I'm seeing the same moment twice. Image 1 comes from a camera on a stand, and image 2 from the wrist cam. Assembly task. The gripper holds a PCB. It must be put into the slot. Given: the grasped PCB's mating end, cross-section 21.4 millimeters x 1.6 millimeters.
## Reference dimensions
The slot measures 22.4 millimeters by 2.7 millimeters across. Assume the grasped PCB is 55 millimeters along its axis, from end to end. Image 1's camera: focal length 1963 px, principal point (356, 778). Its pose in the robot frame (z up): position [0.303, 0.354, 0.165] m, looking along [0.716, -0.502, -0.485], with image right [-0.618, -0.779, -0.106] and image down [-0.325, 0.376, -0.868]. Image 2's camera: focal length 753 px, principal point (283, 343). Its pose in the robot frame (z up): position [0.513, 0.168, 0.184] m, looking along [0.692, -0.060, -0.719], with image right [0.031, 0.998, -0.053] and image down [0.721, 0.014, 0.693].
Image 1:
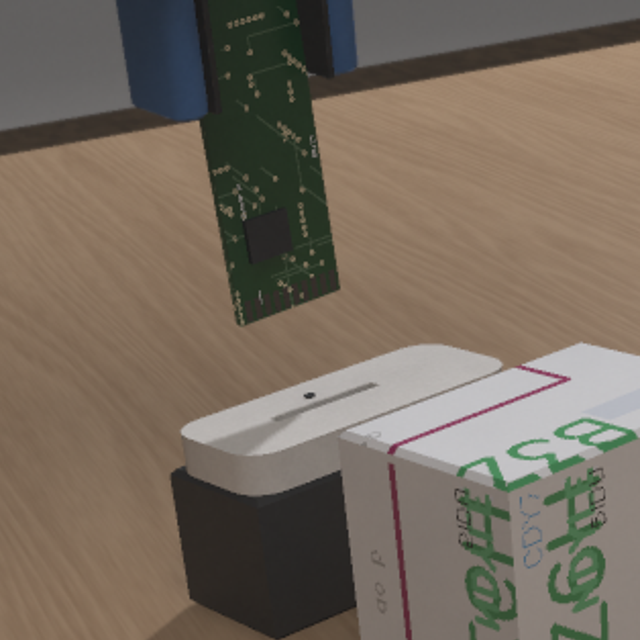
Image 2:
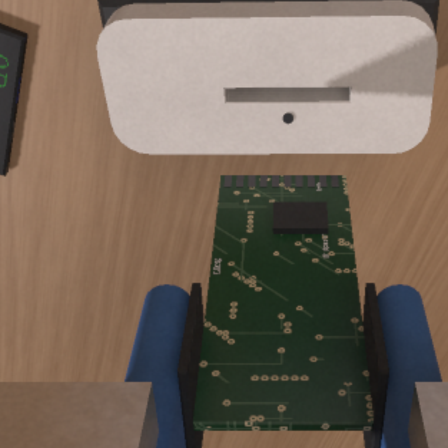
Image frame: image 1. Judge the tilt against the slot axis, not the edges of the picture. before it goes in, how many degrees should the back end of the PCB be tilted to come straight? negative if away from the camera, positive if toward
-1.8°
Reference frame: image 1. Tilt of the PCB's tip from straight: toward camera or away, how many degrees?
Away, 1.8°
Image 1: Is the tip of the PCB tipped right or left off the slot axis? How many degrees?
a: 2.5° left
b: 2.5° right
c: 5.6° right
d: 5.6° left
b
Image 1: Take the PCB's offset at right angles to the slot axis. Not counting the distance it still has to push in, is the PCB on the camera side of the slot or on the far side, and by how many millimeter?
On the far side, 6 mm.
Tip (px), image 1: (289, 307)
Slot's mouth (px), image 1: (324, 401)
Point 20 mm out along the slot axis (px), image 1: (311, 288)
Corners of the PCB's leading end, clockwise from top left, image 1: (236, 325), (335, 288), (340, 290), (241, 327)
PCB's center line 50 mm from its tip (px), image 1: (238, 6)
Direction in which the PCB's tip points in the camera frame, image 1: [0.15, 0.85, 0.51]
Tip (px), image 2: (283, 178)
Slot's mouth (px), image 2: (287, 95)
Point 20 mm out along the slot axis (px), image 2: (281, 152)
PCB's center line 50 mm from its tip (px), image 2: (283, 395)
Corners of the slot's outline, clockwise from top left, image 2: (224, 88), (350, 87), (350, 101), (226, 102)
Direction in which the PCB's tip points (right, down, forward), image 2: [0.00, -0.69, 0.72]
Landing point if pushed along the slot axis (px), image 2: (287, 133)
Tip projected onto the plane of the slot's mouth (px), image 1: (299, 393)
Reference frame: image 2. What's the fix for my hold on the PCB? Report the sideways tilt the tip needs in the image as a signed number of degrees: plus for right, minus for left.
3.0°
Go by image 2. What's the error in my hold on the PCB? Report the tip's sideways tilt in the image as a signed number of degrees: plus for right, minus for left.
-3.0°
